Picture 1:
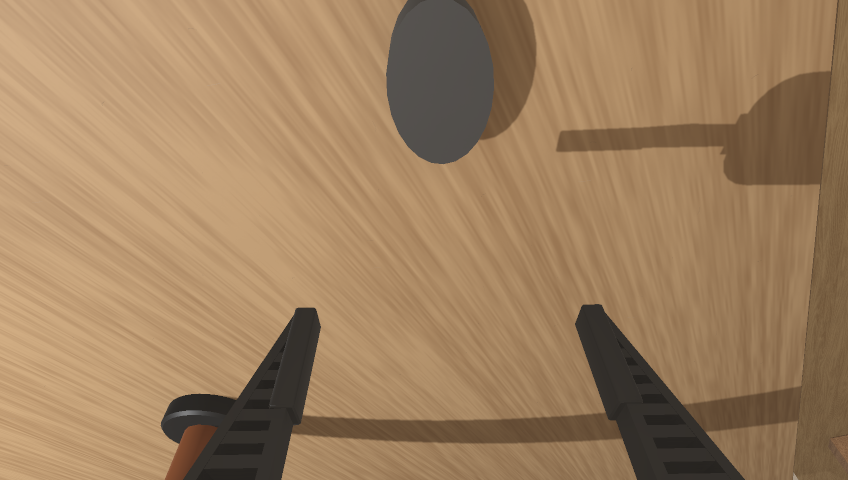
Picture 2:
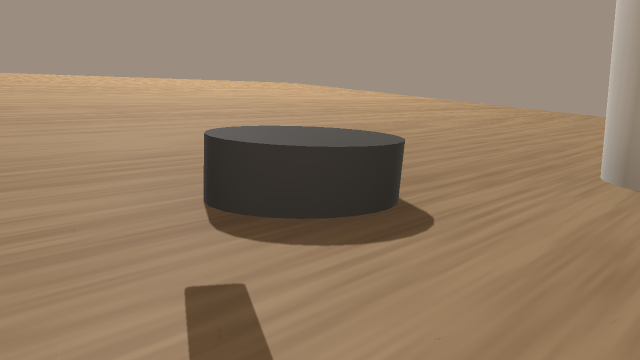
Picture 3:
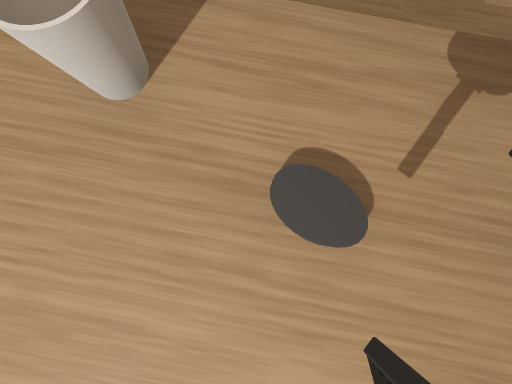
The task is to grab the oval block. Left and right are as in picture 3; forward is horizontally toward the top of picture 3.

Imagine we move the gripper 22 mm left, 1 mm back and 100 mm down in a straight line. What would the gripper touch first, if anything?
Nothing
